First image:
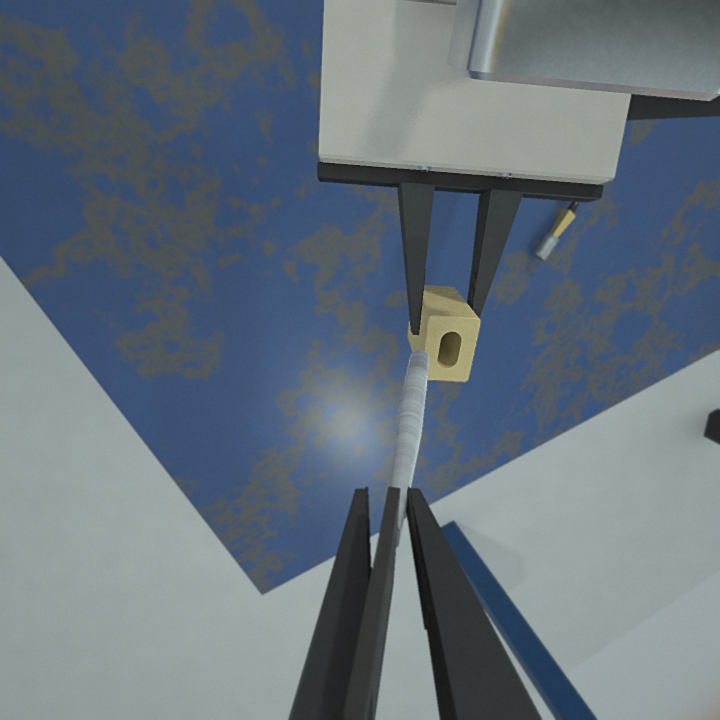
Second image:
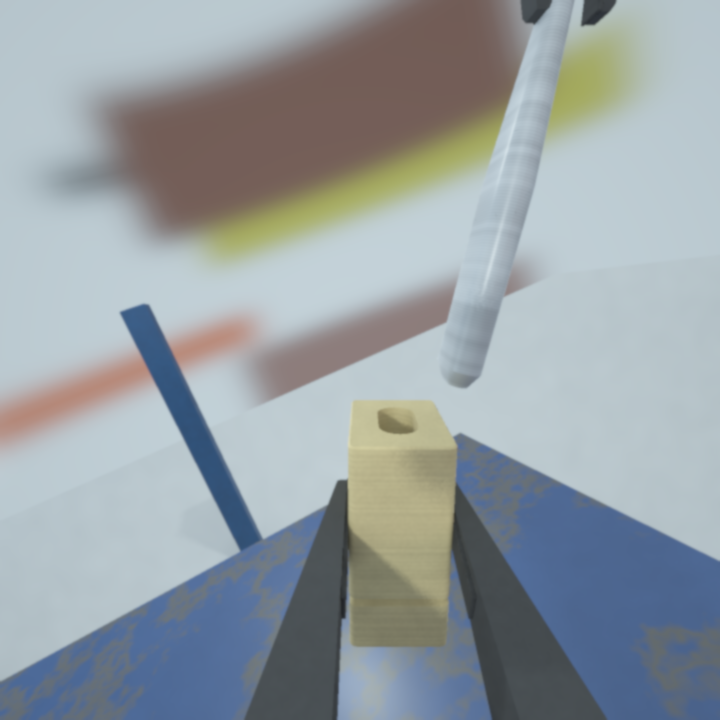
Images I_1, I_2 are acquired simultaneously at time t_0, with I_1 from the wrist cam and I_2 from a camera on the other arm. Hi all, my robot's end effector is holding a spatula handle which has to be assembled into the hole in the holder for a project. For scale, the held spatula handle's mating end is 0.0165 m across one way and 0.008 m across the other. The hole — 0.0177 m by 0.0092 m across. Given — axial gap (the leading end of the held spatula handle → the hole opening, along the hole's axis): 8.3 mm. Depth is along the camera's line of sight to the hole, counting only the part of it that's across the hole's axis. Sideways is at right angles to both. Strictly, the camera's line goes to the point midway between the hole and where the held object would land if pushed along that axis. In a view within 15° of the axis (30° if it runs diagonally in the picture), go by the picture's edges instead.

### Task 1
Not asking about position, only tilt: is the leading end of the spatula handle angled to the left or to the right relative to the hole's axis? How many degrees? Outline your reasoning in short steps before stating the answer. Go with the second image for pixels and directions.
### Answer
Leading end at (454, 382)
50 mm back along its center line: (513, 163)
If it were straight, that would be at (465, 158)
The difference has a component of 49.2 px to the right
At about 4.81 px/mm, that's 49.2 / 4.81 = 10.2 mm
Its tail end leans asin(10.2 / 50) = 12° that way, so its leading end points to the left
Final answer: 12° left
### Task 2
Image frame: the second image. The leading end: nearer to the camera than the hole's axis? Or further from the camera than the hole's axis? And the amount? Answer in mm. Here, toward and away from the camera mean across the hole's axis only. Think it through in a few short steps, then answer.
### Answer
The second image: leading end at (454, 382), hole at (397, 419)
The first image: leading end at (419, 363), hole at (449, 350)
Let g be the gap along the axis, d the offset away from the second image's camera, and s the offset to the right in the second image
s ≈ 13.2 mm
In the second image it looks 9.4 mm out along the axis: 0.93 g + 0.36 d - 0.03 s = 9.4
In the first image it looks -13.6 mm across the axis (right is positive): -0.67 d - 0.74 s = -13.6
Solving: g = 8.3 mm, d = 5.7 mm
Final answer: 5.7 mm further
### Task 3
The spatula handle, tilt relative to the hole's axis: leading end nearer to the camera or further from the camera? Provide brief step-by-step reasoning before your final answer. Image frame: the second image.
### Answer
If it were straight, the spatula handle would be seen about 75° from end-on
It's seen about 78° from end-on
Its tail end leans 78 - 75 = 3° further from the camera, so its leading end points nearer to the camera
Final answer: nearer
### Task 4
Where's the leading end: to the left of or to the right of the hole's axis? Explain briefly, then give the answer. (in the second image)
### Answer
Leading end at (454, 382), hole at (397, 419)
Gap along the axis ≈ 8.3 mm
Pushed straight in, it lands at (452, 414)
Its miss has a component of 55.2 px to the right
Scale that way ≈ 4.17 px/mm
Offset = 55.2 / 4.17 = 13.2 mm
Final answer: right
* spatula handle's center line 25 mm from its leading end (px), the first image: (414, 392)
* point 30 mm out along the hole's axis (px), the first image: (466, 383)
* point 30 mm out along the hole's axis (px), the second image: (399, 292)
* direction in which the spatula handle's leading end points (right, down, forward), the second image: [-0.21, 0.96, 0.21]
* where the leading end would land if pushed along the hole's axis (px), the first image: (416, 355)
